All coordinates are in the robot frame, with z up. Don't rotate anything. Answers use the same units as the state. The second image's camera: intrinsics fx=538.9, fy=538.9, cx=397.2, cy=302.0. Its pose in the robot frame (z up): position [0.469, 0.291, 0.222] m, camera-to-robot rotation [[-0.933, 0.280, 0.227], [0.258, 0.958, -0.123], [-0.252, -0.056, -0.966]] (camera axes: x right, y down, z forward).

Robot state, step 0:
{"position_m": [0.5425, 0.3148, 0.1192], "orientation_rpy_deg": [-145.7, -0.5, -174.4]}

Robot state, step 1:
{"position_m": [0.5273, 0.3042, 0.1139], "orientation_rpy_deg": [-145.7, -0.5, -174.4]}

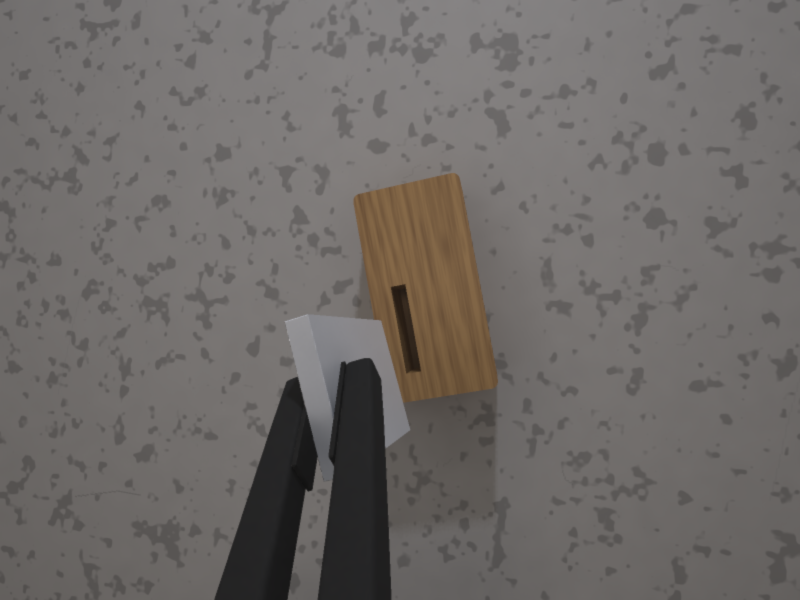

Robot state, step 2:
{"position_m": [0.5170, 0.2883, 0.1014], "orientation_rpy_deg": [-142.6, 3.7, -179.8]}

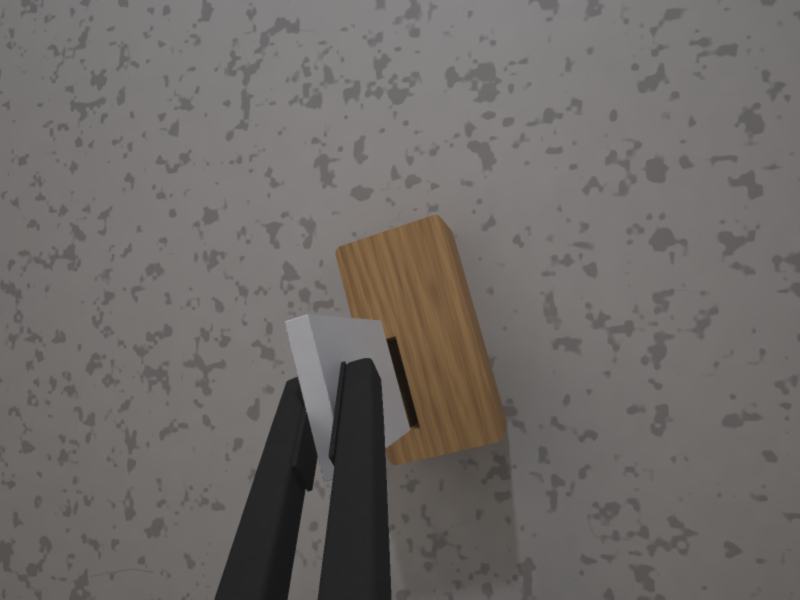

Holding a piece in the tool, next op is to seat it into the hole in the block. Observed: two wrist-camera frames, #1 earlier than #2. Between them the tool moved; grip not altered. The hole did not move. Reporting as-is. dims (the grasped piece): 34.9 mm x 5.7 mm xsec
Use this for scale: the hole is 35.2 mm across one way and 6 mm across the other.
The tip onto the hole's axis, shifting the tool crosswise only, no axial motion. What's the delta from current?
[0.0056, 0.0039, 0.0000]
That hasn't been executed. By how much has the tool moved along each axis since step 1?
[-0.0103, -0.0159, -0.0125]
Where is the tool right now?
[0.5170, 0.2883, 0.1014]
